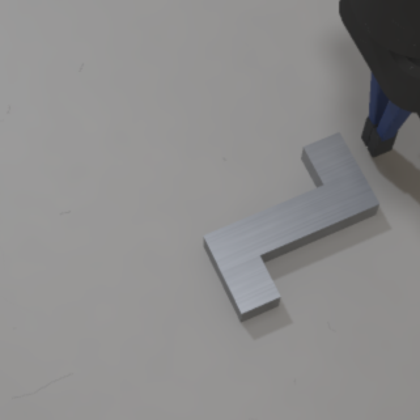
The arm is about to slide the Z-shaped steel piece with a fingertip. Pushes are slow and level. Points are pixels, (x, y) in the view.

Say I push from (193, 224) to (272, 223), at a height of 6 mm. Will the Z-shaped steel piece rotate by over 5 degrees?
Yes
